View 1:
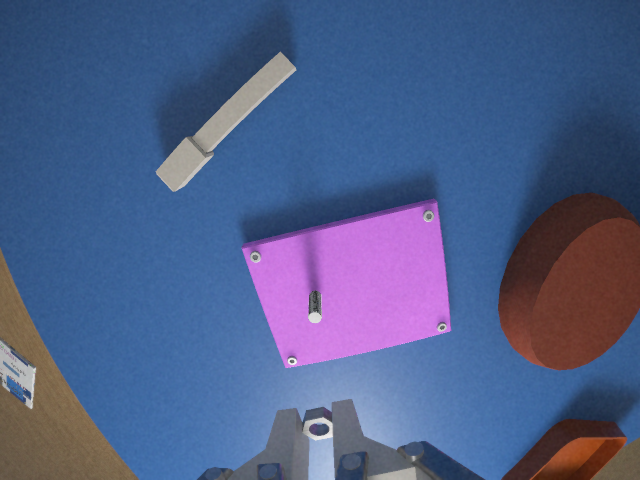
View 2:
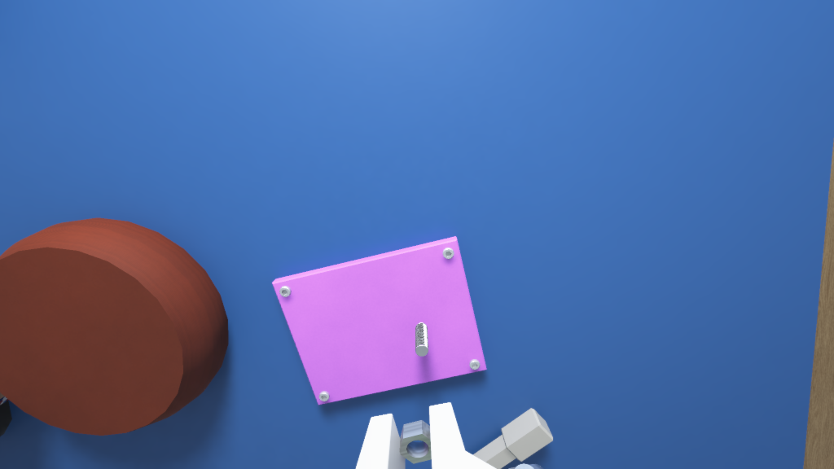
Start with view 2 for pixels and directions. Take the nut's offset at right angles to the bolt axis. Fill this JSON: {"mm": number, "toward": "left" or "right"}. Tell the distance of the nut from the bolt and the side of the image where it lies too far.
{"mm": 1.6, "toward": "left"}
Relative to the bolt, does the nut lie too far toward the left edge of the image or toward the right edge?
It lies too far toward the left edge.
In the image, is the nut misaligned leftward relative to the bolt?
Yes
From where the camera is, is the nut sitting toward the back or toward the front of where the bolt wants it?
front
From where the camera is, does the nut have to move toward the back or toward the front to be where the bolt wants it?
back
